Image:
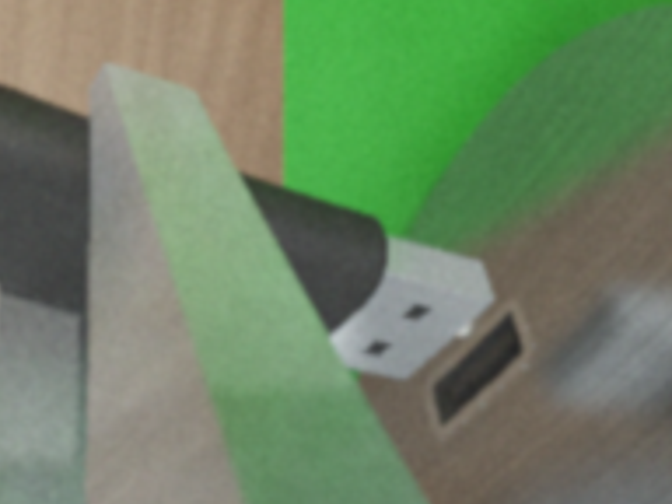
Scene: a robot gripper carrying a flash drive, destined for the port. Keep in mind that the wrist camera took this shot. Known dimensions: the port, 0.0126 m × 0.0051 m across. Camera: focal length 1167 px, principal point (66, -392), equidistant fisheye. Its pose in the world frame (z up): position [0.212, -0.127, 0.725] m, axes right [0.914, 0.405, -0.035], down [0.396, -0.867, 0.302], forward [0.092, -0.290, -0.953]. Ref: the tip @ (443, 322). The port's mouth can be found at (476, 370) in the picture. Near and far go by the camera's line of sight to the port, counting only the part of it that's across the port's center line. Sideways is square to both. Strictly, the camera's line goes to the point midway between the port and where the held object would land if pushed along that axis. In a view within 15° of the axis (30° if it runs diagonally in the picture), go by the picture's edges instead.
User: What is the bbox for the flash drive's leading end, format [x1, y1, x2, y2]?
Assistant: [395, 260, 496, 381]
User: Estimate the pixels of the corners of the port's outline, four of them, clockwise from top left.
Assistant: (431, 386), (511, 308), (525, 352), (441, 429)
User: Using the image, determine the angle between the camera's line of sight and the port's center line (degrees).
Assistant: 53°
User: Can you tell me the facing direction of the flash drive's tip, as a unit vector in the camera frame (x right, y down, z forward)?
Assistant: [0.88, 0.45, 0.13]
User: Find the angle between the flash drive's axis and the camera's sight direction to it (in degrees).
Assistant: 52°
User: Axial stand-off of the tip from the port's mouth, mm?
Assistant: 8 mm
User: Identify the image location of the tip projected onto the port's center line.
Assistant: (406, 359)
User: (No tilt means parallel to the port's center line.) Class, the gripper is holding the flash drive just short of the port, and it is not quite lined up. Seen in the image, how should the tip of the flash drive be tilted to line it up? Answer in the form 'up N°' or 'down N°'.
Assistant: up 2°
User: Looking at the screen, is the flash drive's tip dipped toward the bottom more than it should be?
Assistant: Yes
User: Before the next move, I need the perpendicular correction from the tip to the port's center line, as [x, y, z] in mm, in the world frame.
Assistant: [0.0, -5.6, 0.0]
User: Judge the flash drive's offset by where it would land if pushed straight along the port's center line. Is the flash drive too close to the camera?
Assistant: Yes.
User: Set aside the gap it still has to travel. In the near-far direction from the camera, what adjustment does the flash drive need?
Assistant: Move it farther from the camera.
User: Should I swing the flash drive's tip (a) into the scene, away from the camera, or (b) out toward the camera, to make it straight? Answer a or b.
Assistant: b
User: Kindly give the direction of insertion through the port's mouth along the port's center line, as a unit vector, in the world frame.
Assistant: [1.00, 0.00, 0.00]
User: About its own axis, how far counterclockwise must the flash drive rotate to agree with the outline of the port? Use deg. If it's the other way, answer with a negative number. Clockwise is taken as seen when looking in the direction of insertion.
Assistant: 0
